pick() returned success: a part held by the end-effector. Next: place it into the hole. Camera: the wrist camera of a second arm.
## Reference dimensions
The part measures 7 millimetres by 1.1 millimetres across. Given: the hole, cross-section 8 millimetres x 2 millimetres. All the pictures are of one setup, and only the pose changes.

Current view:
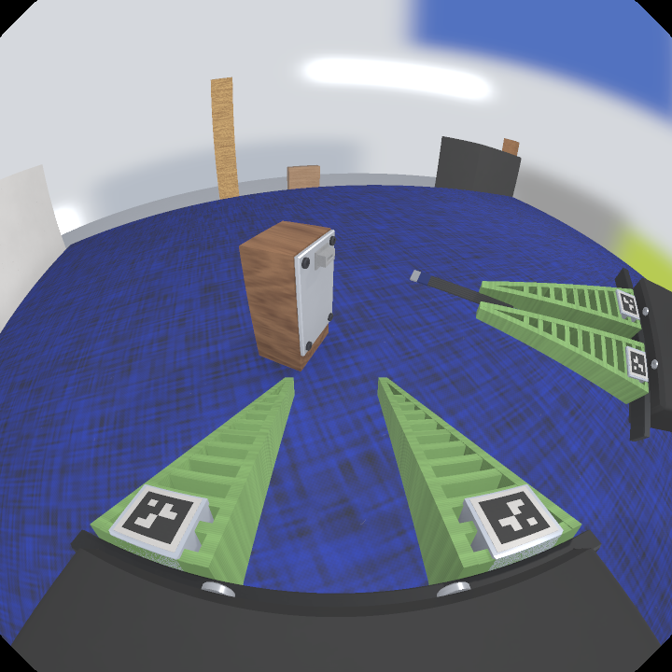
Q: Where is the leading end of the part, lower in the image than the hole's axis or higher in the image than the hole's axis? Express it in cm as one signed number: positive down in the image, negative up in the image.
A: -0.2

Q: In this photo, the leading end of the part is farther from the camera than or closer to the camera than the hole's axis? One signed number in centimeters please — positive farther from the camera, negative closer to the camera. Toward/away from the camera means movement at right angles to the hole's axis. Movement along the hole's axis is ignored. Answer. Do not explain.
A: 0.0
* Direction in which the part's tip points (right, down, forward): [-0.86, -0.35, 0.36]

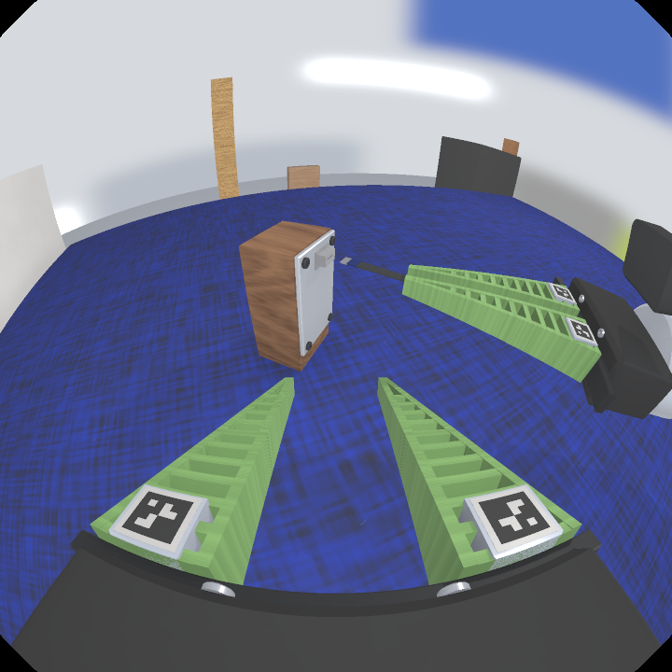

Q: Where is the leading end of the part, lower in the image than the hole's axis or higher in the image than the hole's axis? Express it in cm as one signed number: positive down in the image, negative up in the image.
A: 0.0

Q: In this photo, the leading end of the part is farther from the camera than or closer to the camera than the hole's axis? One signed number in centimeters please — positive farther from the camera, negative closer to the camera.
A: 0.1
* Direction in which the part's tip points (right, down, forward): [-0.88, -0.35, 0.32]

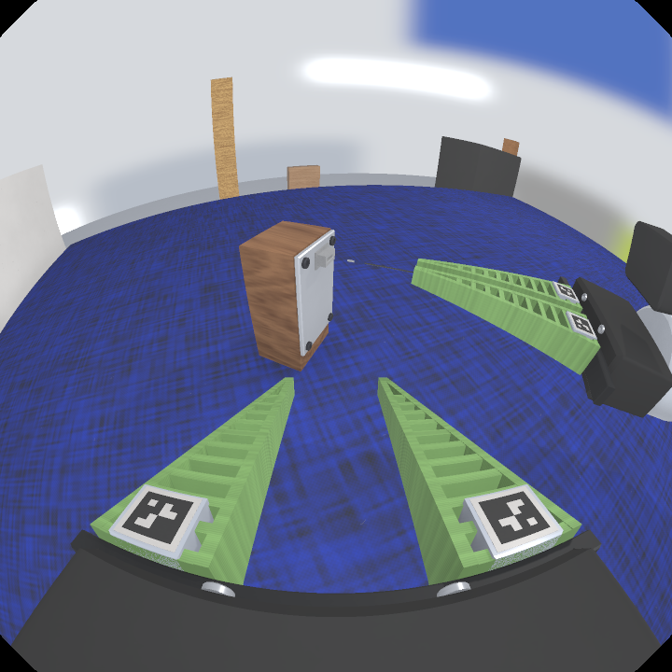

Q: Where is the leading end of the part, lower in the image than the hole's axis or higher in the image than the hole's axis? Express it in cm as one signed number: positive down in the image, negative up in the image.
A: -0.1

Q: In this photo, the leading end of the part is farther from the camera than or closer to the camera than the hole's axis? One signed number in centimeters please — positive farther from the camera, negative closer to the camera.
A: 0.1
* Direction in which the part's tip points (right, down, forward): [-0.96, -0.21, 0.18]

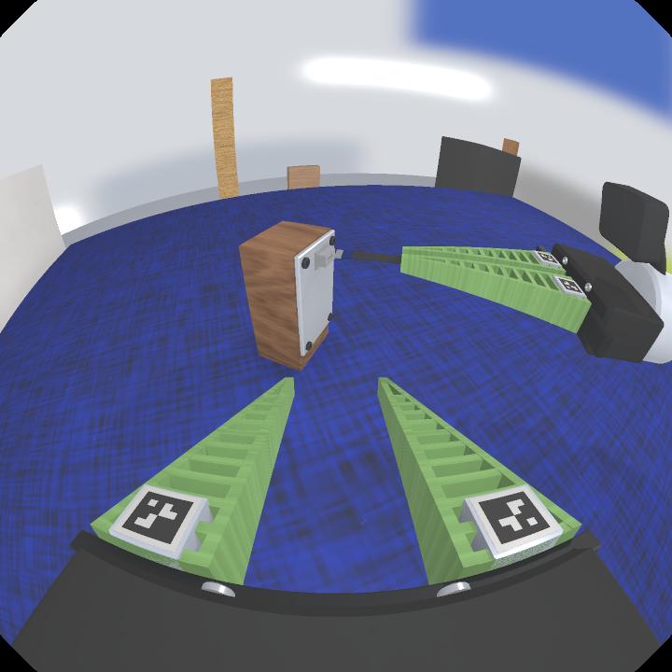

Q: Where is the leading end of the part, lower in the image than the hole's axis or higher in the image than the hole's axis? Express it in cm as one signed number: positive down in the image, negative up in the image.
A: -0.3

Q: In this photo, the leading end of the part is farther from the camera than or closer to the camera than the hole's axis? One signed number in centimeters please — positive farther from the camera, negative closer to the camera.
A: 0.1
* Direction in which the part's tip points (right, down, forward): [-0.97, -0.14, 0.20]

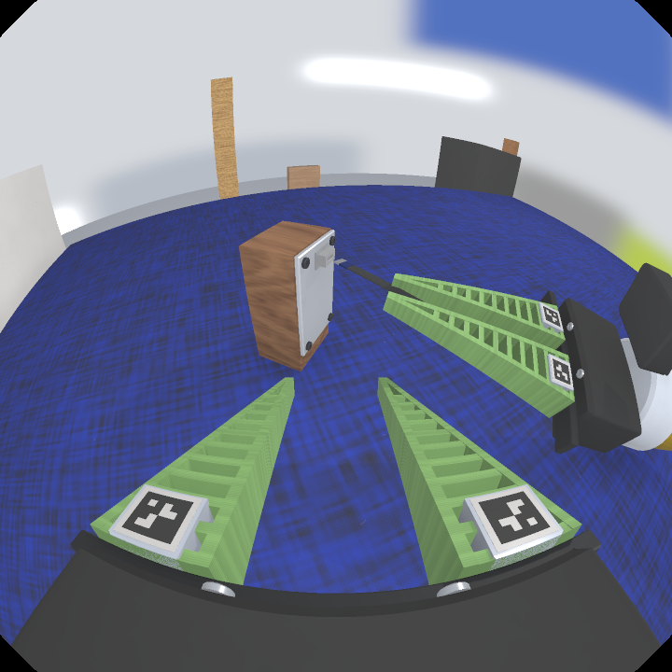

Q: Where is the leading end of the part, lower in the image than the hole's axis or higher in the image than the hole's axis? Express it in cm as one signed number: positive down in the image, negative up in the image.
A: 0.1

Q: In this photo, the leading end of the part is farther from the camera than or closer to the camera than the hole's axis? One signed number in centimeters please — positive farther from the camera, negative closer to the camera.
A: 0.3
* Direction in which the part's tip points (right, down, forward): [-0.71, -0.50, 0.49]

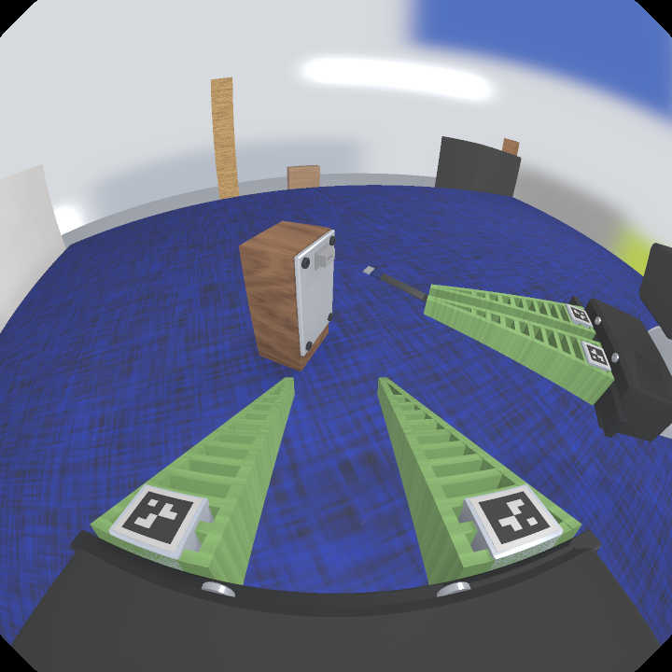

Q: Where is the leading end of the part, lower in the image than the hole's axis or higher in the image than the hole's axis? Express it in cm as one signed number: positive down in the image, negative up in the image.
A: 0.2

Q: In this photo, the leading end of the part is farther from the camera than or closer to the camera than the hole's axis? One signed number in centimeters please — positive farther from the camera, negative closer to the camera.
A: 0.1
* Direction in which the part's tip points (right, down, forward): [-0.85, -0.47, 0.23]

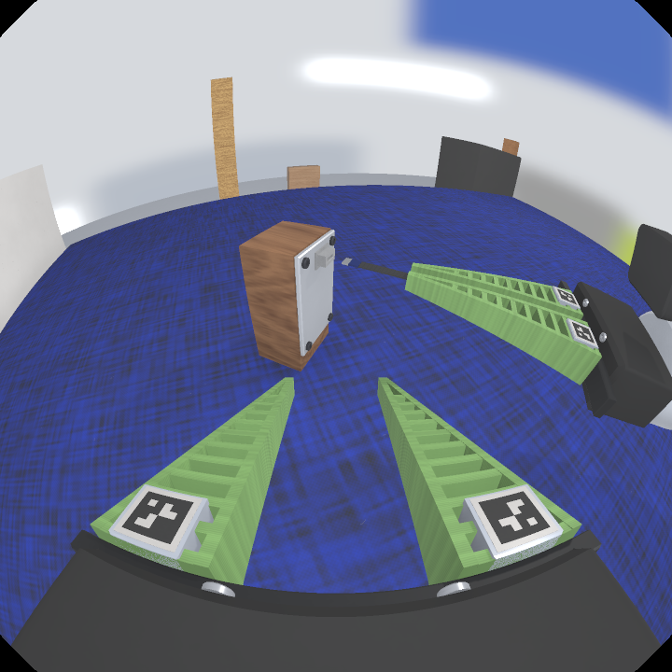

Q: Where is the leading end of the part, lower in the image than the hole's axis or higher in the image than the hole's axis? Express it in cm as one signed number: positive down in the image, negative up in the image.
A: 0.0

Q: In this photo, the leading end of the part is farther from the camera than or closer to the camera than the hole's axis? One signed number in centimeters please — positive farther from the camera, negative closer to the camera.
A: 0.0
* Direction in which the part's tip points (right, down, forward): [-0.91, -0.29, 0.28]

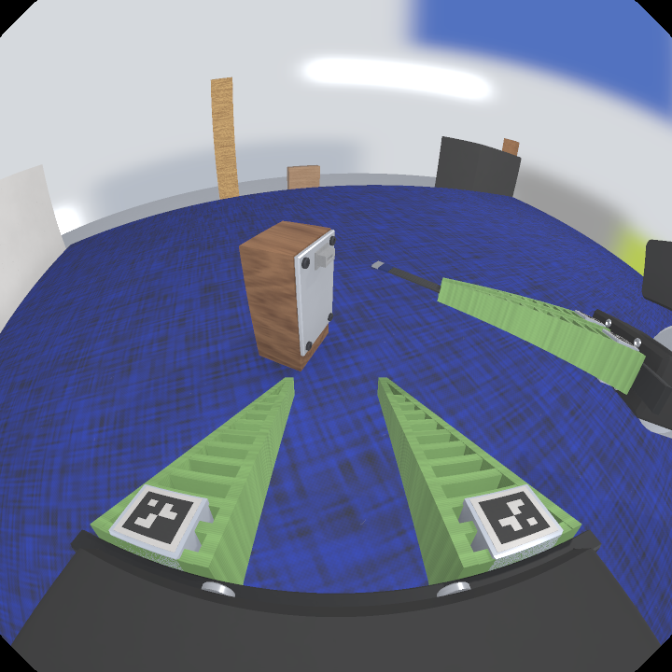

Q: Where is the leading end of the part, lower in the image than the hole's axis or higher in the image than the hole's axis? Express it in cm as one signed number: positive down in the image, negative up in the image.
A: -0.2

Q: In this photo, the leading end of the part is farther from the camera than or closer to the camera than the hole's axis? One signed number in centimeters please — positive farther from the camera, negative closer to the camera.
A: -0.3
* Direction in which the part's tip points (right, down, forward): [-0.80, -0.42, 0.42]
